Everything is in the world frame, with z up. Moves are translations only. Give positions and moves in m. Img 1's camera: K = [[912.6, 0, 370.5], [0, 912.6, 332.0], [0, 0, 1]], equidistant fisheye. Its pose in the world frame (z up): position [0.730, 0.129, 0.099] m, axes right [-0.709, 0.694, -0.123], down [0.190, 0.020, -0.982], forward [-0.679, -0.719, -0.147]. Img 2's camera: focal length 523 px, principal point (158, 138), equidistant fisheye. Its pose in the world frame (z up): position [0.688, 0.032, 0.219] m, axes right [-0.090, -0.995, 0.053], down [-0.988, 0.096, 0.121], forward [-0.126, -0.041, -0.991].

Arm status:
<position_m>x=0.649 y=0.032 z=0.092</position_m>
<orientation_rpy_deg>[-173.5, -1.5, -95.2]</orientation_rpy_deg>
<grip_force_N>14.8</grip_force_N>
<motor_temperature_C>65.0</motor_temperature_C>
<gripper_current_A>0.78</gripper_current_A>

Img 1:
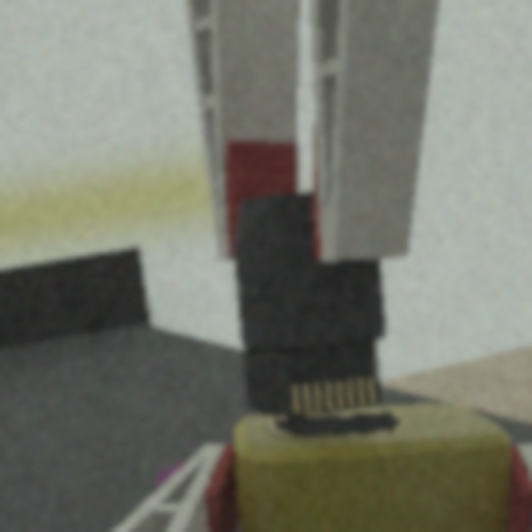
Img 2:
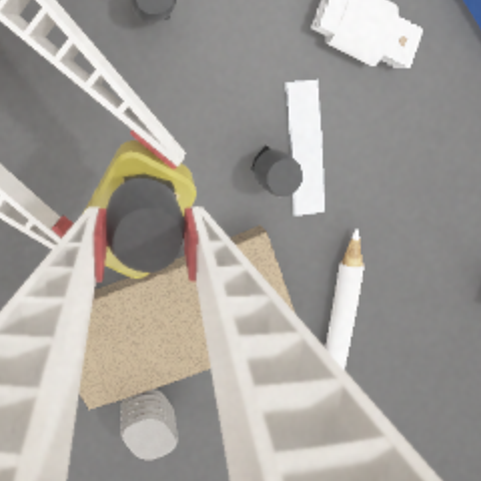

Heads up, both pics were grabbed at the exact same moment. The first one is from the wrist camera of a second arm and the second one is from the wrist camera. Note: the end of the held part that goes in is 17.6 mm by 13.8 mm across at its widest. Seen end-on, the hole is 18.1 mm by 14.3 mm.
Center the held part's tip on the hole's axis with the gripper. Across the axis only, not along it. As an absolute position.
x=0.645 y=0.032 z=0.092
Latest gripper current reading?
0.78 A
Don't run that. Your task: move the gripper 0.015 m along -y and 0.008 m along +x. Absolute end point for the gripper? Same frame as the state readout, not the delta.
x=0.657 y=0.017 z=0.092
